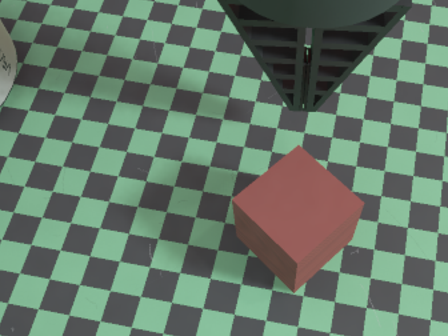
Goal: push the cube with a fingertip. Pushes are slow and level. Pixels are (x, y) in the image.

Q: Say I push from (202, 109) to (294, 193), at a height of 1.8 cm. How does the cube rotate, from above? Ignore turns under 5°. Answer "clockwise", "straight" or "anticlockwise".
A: clockwise
